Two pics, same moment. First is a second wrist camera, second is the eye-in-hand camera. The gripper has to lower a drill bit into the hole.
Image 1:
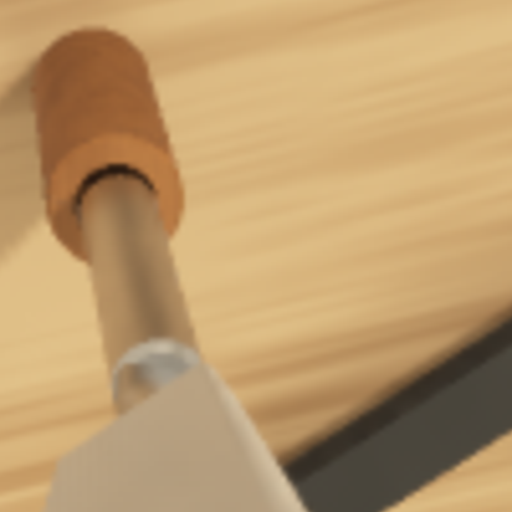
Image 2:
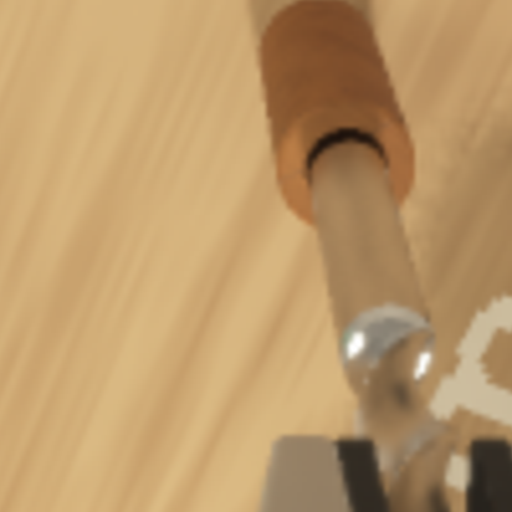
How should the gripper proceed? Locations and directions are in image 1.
It's lined up and straight, so guide it straight in.
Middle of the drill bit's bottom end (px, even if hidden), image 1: [118, 211]
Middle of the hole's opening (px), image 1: [115, 204]
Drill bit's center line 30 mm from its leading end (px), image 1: [153, 360]
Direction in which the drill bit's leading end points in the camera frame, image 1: [-0.01, -0.45, 0.89]
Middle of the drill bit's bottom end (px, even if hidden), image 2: [348, 178]
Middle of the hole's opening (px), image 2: [346, 168]
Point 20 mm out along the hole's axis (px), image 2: [368, 257]
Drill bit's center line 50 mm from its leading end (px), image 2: [412, 460]
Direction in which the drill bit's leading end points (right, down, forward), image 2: [0.00, -0.46, 0.89]
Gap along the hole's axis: 1.9 mm
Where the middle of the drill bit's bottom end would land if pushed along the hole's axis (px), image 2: [346, 170]
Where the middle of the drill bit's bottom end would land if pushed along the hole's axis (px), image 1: [116, 203]
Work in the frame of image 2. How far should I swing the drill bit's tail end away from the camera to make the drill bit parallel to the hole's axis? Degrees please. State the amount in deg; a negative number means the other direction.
0
